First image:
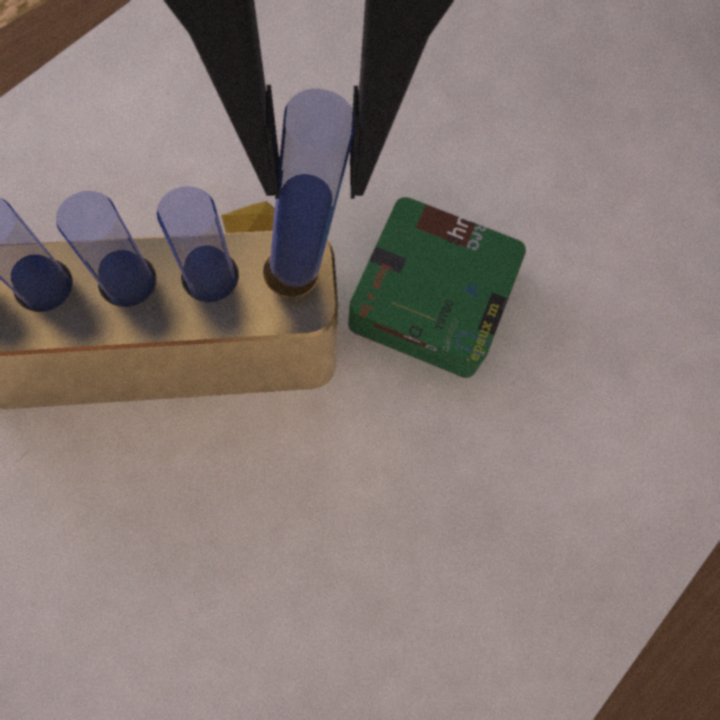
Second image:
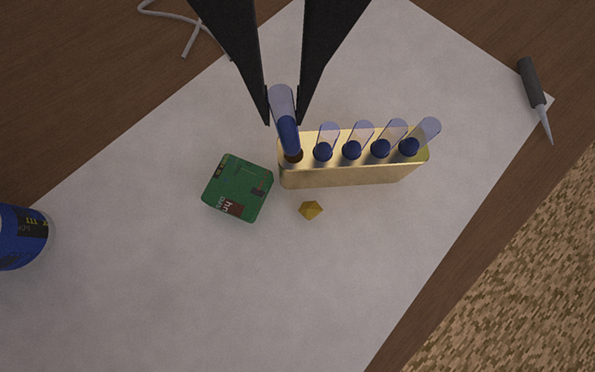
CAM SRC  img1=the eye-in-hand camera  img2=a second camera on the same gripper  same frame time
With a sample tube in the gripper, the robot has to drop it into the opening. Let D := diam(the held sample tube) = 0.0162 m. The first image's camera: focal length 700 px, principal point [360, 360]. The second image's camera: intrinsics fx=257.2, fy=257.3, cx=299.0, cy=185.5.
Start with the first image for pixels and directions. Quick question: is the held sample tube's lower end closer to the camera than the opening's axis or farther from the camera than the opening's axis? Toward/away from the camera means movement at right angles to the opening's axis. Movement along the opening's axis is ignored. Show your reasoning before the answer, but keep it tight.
The first image: bottom at [294, 264], opening at [291, 271]
The second image: bottom at [291, 148], opening at [293, 154]
Let g be the gap along the axis, d the offset away from the first image's camera, and s the offset to the right in the first image
s ≈ 1.2 mm
In the first image it looks 2.1 mm out along the axis: 0.43 g + 0.9 d - 0.01 s = 2.1
In the second image it looks 4.9 mm out along the axis: 0.4 g - 0.9 d - 0.16 s = 4.9
Solving: g = 8.7 mm, d = -1.8 mm
So: Closer
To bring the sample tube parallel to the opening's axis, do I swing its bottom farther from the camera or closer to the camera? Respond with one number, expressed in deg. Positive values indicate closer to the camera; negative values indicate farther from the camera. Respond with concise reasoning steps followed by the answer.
Bottom at [294, 264]
50 mm back along its center line: [309, 180]
If it were straight, that would be at [286, 177]
The difference has a component of 4.3 px closer to the camera
At about 3.41 px/mm, that's 4.3 / 3.41 = 1.3 mm
Its top leans asin(1.3 / 50) = 1° that way, so its bottom points farther from the camera
So: 1
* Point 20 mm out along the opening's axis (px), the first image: [288, 243]
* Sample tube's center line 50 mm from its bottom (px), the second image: [284, 117]
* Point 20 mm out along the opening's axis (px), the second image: [293, 144]
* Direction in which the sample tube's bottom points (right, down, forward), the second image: [0.07, 0.29, 0.95]
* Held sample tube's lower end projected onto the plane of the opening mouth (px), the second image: [291, 152]
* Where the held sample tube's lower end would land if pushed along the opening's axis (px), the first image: [296, 276]
